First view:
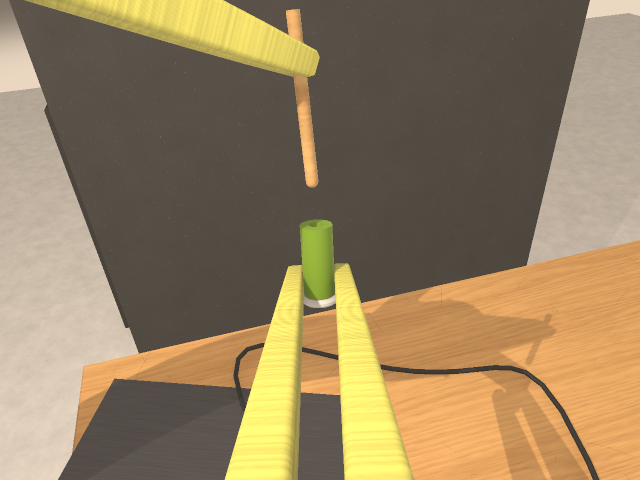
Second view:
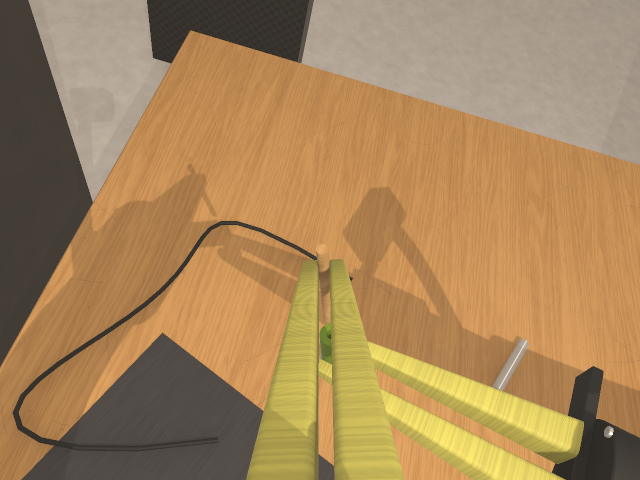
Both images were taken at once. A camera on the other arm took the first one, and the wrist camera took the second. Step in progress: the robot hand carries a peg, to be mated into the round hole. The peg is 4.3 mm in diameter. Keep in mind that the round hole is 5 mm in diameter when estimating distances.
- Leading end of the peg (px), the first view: (312, 187)
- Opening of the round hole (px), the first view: (315, 224)
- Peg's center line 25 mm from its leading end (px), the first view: (304, 113)
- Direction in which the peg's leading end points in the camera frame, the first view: [0.10, 0.92, 0.37]
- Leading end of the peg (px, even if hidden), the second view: (328, 320)
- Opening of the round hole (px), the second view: (332, 334)
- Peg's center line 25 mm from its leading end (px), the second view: (326, 292)
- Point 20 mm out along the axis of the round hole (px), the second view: (330, 312)
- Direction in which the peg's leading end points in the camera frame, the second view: [0.05, 0.57, 0.82]
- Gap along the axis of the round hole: 13.3 mm
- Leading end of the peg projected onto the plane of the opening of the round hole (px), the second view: (329, 334)
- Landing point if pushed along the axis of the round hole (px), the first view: (314, 223)

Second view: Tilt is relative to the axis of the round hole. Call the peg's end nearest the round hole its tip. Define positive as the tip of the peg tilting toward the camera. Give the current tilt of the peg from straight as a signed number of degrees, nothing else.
-3

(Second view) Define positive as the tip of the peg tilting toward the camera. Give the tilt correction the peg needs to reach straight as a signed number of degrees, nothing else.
3

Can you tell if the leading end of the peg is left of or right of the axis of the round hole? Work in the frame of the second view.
Left

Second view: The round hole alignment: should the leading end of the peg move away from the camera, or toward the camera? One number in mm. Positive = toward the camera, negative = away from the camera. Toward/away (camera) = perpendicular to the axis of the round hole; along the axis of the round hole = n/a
0.2

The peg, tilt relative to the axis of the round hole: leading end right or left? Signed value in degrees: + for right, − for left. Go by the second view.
1

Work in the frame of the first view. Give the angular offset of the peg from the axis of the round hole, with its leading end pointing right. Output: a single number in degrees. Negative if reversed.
3

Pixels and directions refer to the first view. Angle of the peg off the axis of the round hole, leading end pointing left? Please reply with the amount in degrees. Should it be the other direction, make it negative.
-3
